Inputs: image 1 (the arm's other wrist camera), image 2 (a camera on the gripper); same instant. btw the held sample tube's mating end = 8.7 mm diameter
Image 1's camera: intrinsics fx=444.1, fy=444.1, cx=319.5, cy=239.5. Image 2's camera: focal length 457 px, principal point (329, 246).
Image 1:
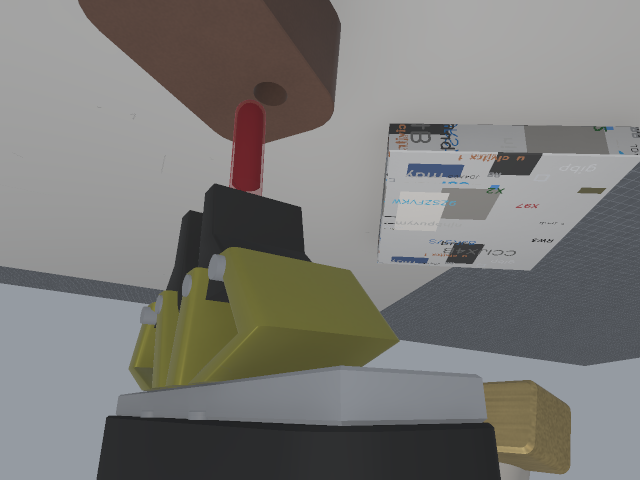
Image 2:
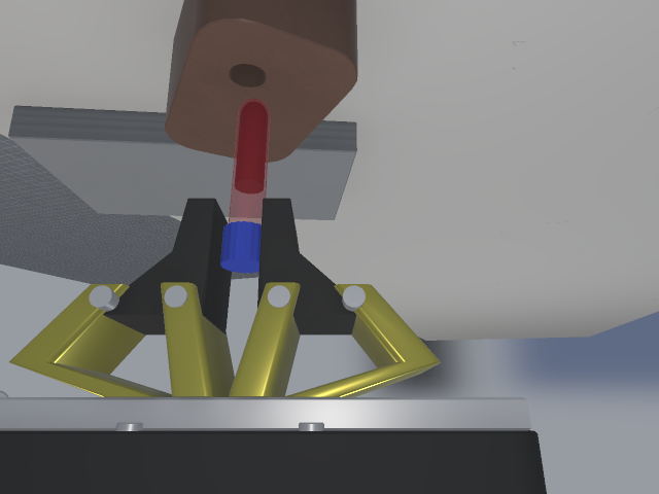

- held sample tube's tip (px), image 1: (251, 103)
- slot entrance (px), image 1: (270, 94)
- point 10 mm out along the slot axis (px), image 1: (265, 121)
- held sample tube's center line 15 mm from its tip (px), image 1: (248, 148)
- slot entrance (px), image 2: (247, 76)
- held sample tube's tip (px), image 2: (255, 101)
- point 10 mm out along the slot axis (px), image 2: (246, 109)
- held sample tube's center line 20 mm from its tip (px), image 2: (250, 165)
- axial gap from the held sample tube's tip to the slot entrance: 4.9 mm
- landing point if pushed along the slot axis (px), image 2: (255, 86)
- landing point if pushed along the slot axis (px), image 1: (253, 89)
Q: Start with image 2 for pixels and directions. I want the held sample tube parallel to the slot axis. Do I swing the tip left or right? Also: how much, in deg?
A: 1 deg left
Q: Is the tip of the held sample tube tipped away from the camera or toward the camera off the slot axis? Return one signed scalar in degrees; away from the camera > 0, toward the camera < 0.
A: 5
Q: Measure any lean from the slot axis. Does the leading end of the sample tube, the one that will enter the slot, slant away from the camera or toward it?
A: away
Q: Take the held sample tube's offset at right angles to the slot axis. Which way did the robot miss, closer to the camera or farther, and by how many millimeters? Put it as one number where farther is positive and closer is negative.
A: +4.3 mm
